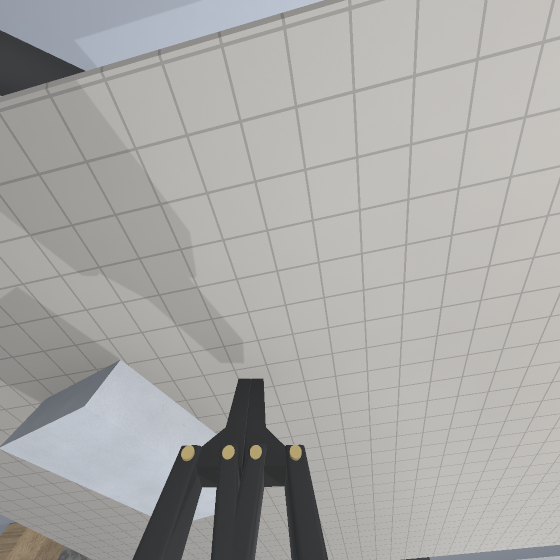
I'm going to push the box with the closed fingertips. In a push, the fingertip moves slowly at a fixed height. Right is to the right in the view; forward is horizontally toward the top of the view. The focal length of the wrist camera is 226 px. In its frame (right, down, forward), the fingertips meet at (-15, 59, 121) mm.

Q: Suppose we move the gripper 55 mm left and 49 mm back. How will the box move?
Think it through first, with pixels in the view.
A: The push goes from (251, 389) to (169, 442).
In the view, it goes mostly left.
The center of mass is at (150, 455). Projected to the push's height, it's at (153, 449).
The push's line passes through the center of mass.
Pushing left, through the center of mass, slides it with almost no turn.
Answer: It slides along with almost no turn.
